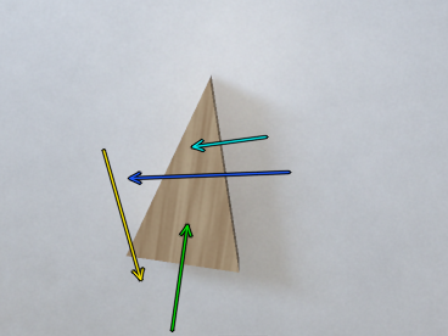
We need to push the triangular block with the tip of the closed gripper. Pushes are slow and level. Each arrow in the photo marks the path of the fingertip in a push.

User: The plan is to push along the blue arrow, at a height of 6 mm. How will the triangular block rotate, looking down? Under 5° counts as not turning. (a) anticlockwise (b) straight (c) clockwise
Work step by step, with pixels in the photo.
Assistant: The push goes from (289, 172) to (130, 178).
In the photo, it goes mostly left.
The center of mass is at (192, 200).
The push's line passes above the center of mass.
Pushing left, above the center of mass, turns it counterclockwise.
Answer: a
